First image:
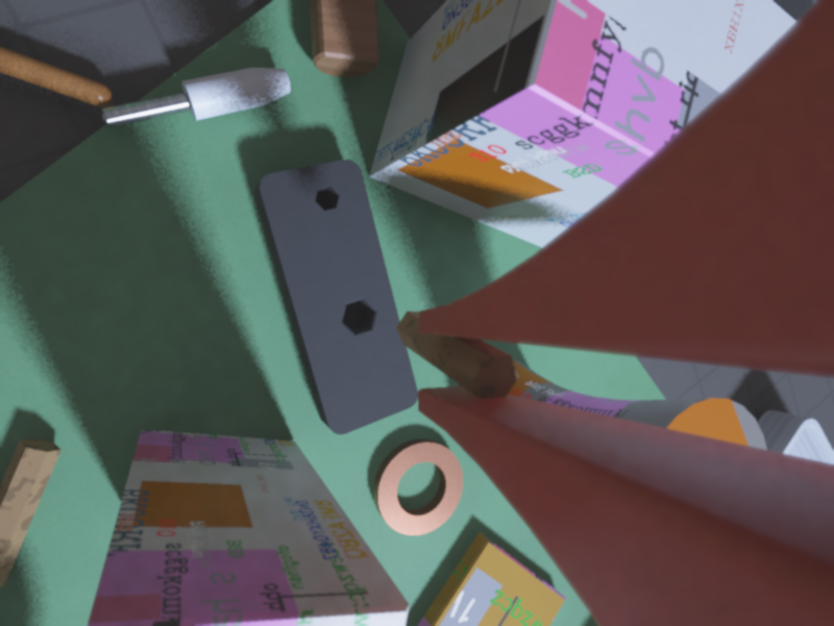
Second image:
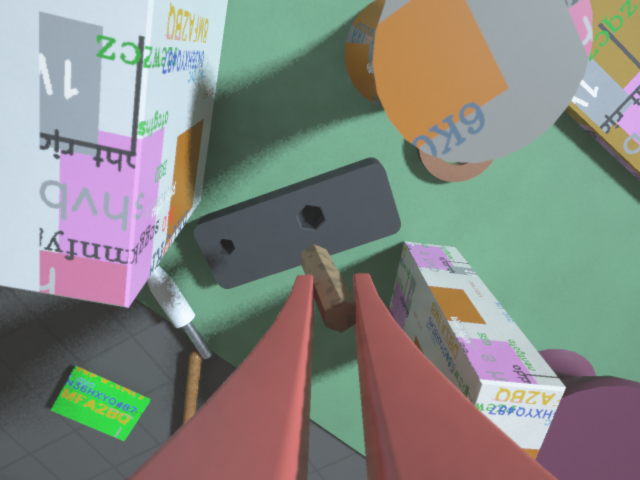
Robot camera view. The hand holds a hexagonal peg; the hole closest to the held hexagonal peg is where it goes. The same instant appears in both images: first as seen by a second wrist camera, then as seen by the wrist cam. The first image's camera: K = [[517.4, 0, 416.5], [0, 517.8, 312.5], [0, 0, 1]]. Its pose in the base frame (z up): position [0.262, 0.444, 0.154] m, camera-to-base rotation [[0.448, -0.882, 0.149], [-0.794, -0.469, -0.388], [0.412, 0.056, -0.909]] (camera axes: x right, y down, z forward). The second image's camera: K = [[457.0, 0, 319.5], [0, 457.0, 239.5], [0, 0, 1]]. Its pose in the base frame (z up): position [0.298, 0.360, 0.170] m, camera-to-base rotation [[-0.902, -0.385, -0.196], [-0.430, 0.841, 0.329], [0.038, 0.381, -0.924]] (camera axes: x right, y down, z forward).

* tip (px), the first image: (414, 328)
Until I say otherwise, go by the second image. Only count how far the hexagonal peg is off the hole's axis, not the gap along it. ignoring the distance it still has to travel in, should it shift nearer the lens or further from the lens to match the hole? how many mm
further from the lens, 1 mm
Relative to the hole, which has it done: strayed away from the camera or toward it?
toward
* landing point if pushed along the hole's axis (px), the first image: (361, 317)
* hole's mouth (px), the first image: (359, 316)
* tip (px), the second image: (313, 257)
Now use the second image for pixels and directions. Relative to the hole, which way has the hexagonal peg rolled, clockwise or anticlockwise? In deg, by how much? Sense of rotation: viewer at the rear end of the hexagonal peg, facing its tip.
17 degrees clockwise
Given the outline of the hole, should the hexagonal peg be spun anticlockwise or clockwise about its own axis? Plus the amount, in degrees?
17 degrees anticlockwise
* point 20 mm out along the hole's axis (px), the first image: (387, 322)
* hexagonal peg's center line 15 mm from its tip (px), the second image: (326, 283)
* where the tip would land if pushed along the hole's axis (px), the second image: (311, 216)
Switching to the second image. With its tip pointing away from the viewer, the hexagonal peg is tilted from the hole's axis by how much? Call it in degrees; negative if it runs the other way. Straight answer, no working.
0
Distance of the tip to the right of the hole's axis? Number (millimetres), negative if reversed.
0
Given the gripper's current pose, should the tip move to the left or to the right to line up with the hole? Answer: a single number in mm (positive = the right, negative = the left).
0
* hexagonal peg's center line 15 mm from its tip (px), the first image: (449, 349)
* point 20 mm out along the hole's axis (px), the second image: (312, 241)
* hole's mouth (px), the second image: (310, 217)
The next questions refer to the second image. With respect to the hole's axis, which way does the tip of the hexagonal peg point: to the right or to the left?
left
